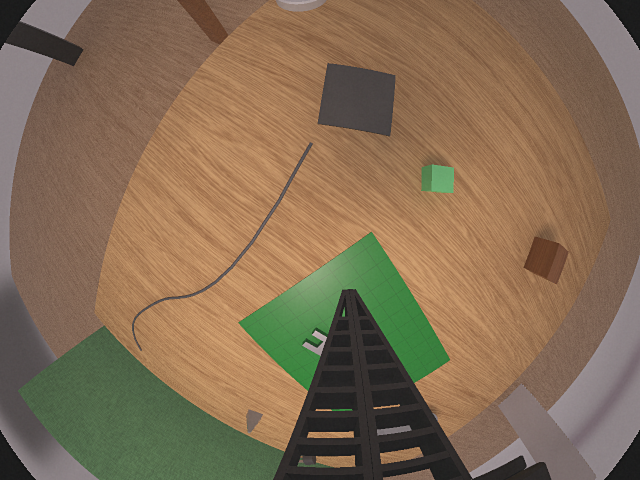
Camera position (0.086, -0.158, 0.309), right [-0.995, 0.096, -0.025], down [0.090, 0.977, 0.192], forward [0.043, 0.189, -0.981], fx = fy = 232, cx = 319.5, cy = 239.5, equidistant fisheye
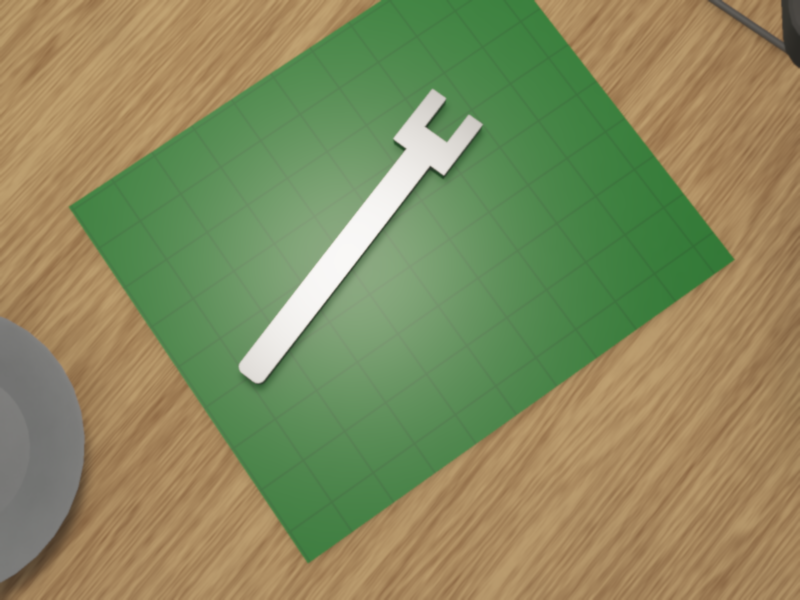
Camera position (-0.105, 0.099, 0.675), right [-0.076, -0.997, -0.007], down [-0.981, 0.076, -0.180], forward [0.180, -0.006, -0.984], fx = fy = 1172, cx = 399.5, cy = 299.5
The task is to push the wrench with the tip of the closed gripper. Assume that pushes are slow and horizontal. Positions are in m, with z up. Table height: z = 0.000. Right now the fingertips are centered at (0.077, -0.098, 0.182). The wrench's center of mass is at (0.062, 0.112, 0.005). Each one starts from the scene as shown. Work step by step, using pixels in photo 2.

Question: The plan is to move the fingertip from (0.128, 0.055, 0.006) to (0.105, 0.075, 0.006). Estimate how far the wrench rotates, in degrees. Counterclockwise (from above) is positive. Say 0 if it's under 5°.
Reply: Center of mass: (364, 228)
Path: (452, 114) to (422, 152)
The line of the push goes through the center of mass.
That leaves almost no lever to turn it.
Answer: 0

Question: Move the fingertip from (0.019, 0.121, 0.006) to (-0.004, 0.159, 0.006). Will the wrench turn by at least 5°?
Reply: Center of mass: (364, 228)
Path: (354, 301) to (292, 344)
Looking along the push, its line passes 0.032 m left of the center of mass.
The fingertip meets that side 72° from head-on, so it slides along it, and the force ends up near the center of mass.
Answer: No.

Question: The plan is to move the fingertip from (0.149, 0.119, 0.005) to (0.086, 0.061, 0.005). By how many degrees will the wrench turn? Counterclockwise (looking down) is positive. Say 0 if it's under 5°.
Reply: Center of mass: (364, 228)
Path: (342, 88) to (448, 182)
Looking along the push, its line passes 0.054 m left of the center of mass.
Pushing on the left turns it clockwise.
Answer: -22
